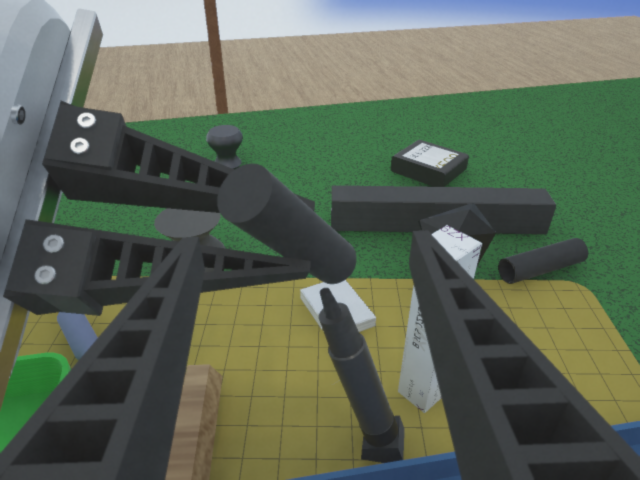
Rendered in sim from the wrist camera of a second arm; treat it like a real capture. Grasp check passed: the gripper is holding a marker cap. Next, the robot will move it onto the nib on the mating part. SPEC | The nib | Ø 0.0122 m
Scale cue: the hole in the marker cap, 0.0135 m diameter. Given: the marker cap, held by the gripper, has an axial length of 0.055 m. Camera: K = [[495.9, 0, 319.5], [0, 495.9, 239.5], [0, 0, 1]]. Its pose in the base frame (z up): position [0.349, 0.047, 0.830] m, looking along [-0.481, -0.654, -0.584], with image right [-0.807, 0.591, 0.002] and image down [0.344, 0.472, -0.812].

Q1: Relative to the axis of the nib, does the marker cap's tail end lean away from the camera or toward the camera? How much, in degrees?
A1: Toward, 30°
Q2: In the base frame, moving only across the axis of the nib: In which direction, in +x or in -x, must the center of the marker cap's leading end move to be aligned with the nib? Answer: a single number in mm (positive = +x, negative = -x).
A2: 8.0
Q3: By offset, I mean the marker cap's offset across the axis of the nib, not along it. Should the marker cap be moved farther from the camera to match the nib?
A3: No
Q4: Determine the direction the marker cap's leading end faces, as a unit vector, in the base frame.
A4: [-0.63, -0.14, -0.77]
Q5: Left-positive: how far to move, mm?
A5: 6.8 mm
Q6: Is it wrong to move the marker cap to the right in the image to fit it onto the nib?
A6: Yes
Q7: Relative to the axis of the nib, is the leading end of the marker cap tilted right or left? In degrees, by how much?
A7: Right, 16°
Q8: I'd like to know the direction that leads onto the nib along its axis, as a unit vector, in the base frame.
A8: [-0.22, 0.23, -0.95]
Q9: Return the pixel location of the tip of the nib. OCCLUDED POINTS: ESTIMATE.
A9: (324, 290)
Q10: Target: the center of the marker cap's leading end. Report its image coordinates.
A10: (335, 262)
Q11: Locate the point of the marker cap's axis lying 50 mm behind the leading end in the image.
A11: (255, 201)
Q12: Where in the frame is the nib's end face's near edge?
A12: (325, 293)
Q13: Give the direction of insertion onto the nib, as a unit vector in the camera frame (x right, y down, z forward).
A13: [0.31, 0.80, 0.51]
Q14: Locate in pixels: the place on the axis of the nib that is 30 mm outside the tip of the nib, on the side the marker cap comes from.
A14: (294, 216)
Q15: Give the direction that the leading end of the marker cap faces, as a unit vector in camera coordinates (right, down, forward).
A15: [0.42, 0.34, 0.84]
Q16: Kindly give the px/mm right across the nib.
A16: 3.0
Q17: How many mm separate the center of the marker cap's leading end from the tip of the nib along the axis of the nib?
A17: 6.0 mm
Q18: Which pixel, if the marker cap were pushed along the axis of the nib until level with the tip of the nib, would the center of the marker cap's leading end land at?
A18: (340, 275)
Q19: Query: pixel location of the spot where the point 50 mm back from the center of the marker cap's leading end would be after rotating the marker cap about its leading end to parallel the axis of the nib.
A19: (284, 125)
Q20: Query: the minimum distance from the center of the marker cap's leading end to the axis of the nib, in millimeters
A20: 8.3 mm
